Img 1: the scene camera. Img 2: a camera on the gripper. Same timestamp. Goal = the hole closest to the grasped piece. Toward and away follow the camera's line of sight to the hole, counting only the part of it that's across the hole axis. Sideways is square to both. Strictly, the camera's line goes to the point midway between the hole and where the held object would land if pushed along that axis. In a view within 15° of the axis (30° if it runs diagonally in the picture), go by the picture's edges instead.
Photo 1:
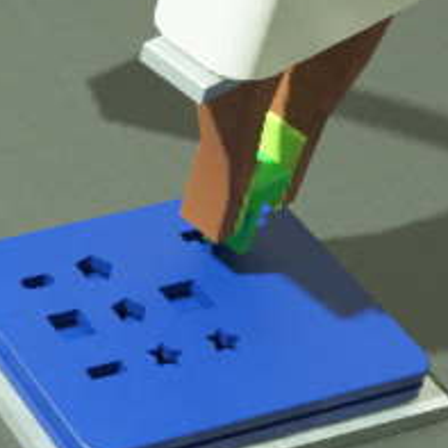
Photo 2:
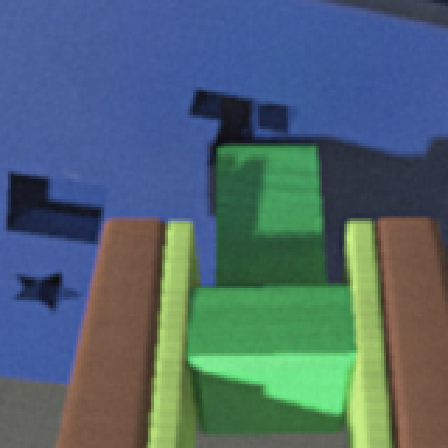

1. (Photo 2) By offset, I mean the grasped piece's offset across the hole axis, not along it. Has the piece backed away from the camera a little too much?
Yes
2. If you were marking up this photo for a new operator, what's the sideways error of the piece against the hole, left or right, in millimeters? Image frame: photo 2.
Right, 3.5 mm
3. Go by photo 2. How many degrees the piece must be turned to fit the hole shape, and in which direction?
16° clockwise
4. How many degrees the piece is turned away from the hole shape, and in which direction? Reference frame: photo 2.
16° counterclockwise
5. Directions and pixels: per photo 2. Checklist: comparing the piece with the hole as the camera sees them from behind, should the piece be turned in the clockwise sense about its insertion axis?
Yes
